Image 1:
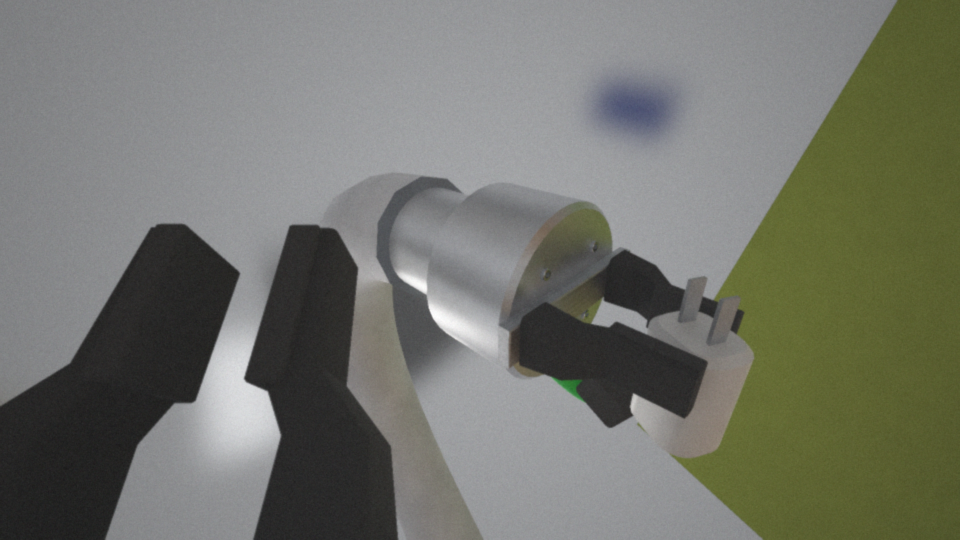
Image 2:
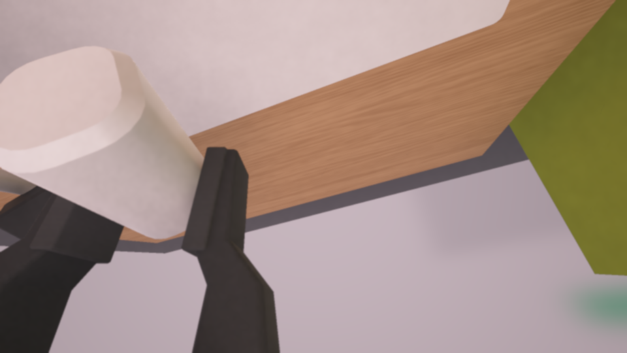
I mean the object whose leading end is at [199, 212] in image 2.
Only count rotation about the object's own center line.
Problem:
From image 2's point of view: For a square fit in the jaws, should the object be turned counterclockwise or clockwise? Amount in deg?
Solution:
clockwise, 29°
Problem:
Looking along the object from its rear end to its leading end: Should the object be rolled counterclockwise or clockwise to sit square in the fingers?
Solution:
clockwise
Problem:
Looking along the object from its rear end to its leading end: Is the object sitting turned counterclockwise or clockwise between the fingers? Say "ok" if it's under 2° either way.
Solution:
counterclockwise
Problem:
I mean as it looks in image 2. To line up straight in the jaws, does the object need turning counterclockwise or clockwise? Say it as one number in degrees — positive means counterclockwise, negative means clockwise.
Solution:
-29
